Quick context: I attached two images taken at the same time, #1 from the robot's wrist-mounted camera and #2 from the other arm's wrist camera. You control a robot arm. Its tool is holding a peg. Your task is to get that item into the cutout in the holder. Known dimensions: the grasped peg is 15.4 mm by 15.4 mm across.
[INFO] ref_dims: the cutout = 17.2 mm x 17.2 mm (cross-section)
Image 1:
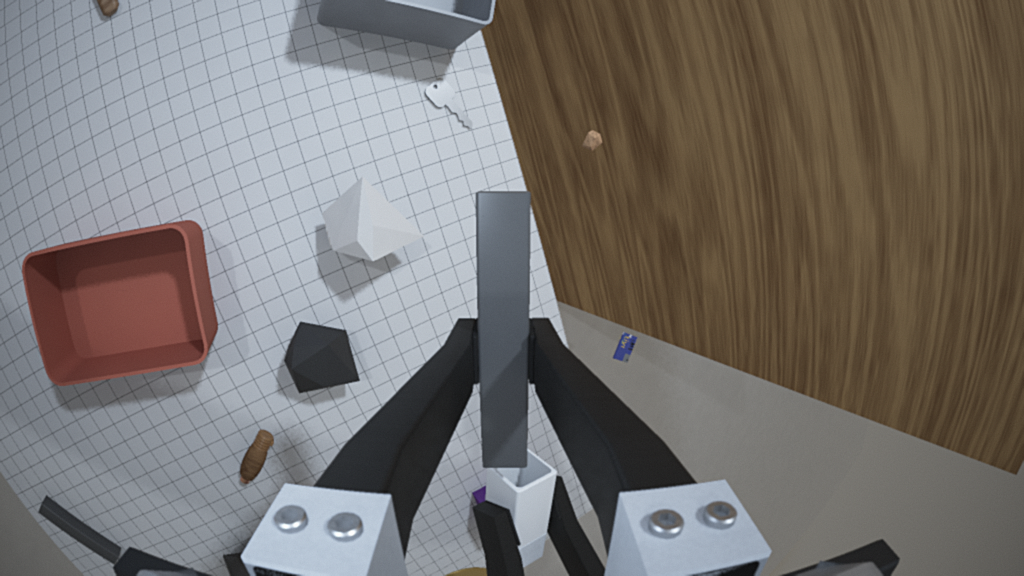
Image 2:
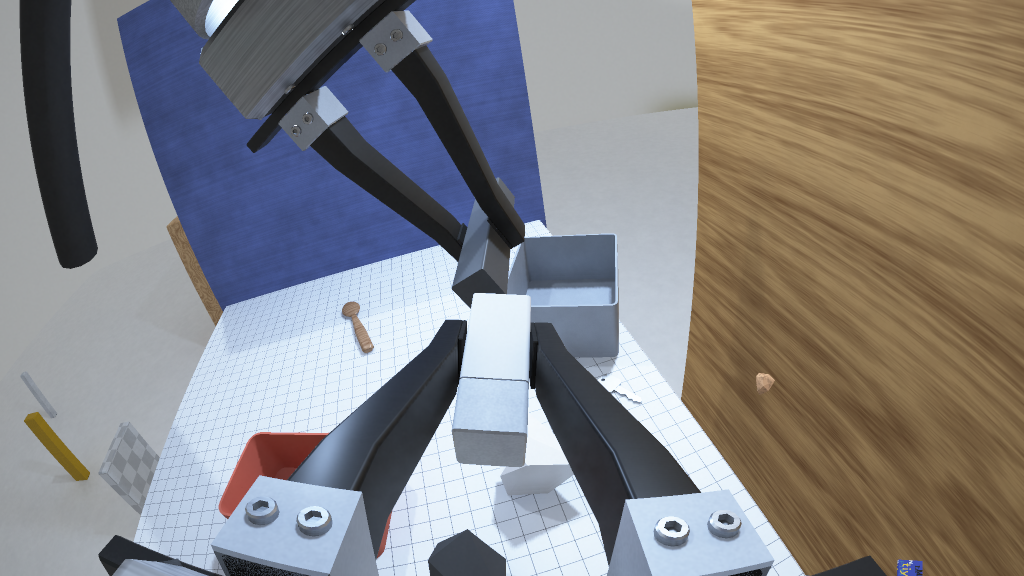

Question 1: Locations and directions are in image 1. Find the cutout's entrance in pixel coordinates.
[521, 467]
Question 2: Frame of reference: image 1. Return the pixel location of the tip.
[504, 455]
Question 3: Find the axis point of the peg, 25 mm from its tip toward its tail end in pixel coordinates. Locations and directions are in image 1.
[504, 394]
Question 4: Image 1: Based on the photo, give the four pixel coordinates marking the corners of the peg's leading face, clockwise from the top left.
[483, 443], [525, 442], [527, 467], [482, 468]
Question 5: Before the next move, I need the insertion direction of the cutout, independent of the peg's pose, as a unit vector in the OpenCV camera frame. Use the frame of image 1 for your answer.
[-0.07, 0.95, 0.31]
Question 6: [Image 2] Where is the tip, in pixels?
[479, 292]
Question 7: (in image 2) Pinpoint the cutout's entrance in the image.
[501, 314]
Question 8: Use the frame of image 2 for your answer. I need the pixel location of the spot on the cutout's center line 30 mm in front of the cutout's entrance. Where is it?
[506, 262]
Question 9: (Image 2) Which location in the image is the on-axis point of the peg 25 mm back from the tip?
[485, 257]
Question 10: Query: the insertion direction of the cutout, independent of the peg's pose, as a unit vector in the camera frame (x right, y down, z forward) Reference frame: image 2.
[-0.04, 0.64, -0.77]
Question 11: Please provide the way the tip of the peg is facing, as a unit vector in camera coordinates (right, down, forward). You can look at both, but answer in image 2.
[-0.03, 0.57, -0.82]
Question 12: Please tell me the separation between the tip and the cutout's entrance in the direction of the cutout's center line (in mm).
10.9
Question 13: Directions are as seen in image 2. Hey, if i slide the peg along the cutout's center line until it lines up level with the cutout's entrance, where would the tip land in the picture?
[475, 312]
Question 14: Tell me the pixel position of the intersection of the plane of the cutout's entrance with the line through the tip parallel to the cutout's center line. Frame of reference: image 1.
[503, 477]
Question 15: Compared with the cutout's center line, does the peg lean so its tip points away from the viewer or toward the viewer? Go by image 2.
Toward
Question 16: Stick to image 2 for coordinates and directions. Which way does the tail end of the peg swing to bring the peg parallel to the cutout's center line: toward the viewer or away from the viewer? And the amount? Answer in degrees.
5° toward
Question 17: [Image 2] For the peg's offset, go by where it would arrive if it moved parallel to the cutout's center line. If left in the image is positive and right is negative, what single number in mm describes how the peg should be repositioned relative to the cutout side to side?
-9.2 mm
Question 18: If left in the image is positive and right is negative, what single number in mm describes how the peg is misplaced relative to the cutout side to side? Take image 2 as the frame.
+9.2 mm
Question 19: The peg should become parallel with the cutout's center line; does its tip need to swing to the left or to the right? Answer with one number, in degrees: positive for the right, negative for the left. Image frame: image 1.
-4
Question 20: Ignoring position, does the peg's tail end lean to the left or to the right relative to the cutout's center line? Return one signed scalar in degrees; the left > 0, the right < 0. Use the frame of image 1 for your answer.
4
